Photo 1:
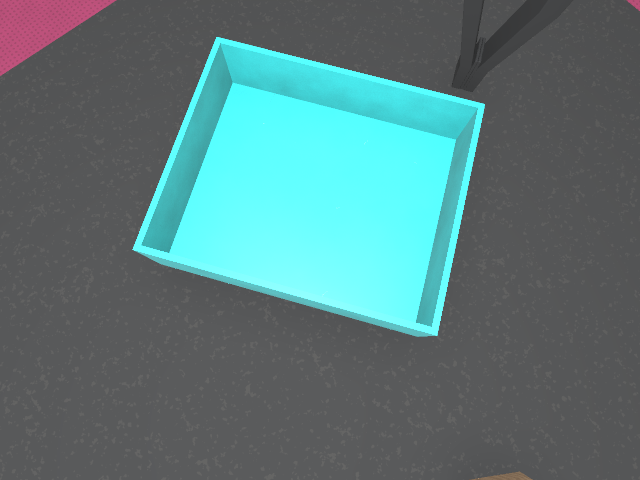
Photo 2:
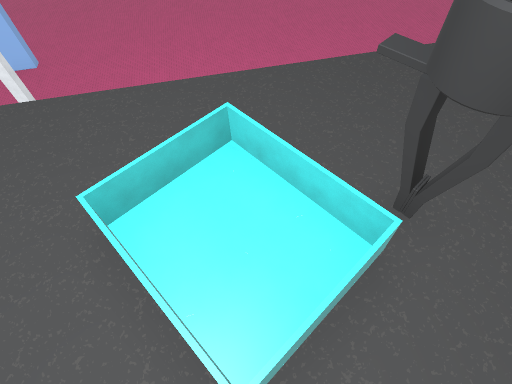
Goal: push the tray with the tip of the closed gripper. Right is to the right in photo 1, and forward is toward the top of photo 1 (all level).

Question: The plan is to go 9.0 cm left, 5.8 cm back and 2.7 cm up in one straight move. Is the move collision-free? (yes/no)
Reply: no
